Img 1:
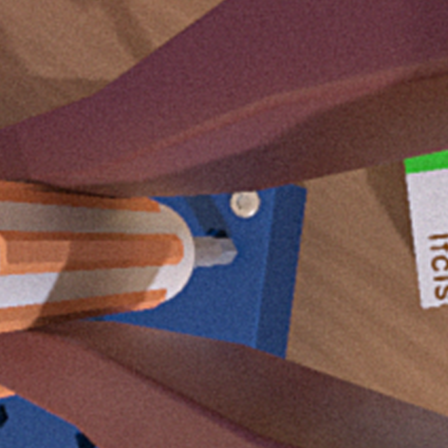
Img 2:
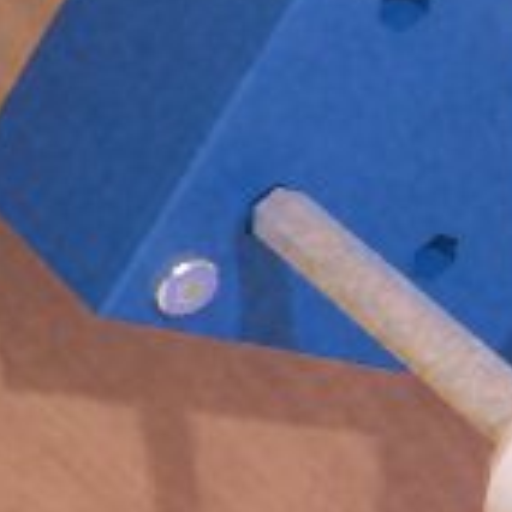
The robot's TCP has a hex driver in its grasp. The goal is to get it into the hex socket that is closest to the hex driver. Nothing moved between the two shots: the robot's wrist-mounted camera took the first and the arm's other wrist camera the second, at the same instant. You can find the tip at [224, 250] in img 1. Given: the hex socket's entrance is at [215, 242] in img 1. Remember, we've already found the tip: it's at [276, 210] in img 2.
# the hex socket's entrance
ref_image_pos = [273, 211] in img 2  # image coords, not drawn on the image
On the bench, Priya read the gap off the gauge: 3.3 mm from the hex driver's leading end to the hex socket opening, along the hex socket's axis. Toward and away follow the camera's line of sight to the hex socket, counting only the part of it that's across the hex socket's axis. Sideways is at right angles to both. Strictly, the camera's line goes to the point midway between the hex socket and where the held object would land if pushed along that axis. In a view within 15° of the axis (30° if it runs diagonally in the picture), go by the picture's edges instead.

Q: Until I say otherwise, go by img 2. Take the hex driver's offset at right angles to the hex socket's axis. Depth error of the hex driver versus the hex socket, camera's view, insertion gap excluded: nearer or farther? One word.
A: nearer

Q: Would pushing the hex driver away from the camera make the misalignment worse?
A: No

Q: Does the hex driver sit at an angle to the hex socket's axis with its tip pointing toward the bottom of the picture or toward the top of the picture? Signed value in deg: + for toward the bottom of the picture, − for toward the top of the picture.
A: +1

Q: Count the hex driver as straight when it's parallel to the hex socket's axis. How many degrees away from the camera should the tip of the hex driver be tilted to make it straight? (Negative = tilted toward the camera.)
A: -2°
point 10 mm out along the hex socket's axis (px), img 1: [198, 240]
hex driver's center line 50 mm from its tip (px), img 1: [121, 253]
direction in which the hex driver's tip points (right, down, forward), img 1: [0.46, 0.02, 0.89]
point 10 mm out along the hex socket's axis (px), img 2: [337, 270]
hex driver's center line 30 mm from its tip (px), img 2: [486, 390]
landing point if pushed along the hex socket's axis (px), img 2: [255, 191]
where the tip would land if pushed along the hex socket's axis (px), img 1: [229, 251]
